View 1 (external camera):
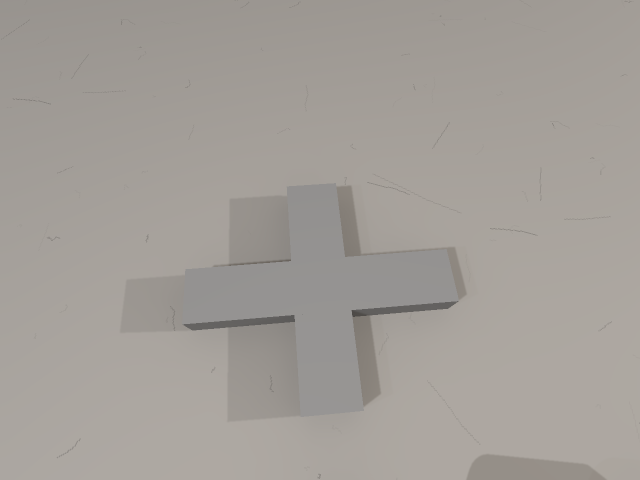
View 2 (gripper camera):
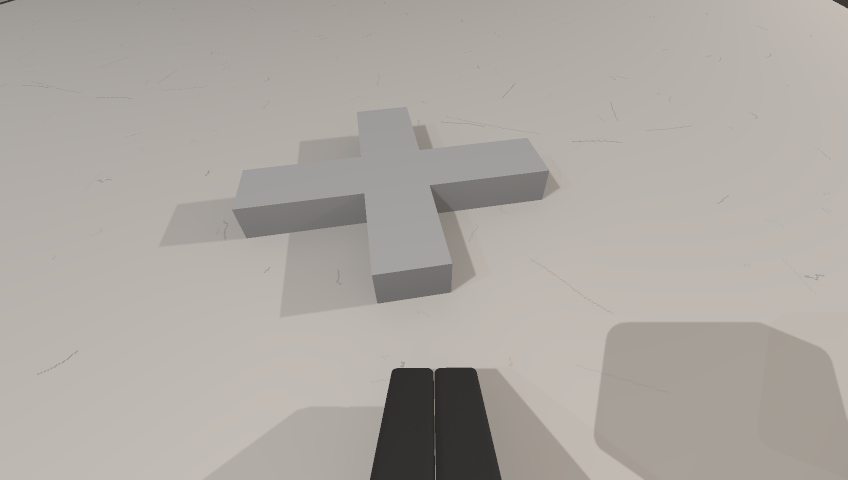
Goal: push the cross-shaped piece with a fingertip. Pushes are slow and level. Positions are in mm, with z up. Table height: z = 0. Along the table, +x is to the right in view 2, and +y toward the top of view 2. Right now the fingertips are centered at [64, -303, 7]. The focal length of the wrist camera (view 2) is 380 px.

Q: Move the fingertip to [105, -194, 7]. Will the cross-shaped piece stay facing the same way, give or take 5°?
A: No.

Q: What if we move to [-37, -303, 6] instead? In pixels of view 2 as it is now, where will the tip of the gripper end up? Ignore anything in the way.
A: [77, 396]
